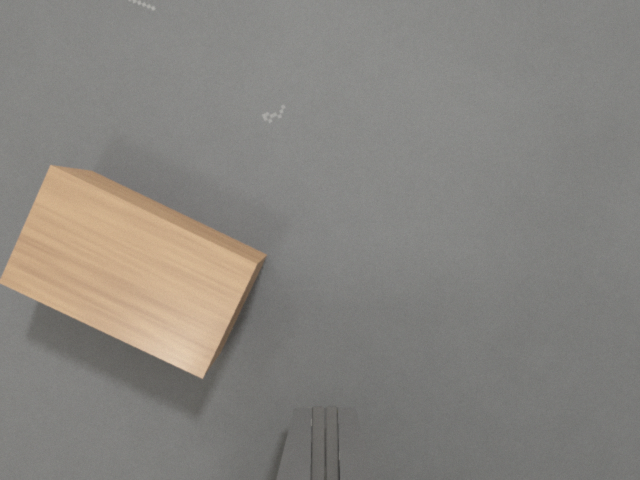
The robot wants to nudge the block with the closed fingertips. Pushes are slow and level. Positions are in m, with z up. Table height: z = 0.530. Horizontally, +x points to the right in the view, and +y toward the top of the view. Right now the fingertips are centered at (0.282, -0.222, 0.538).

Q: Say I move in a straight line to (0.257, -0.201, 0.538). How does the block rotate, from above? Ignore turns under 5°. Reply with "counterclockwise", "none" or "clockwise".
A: none
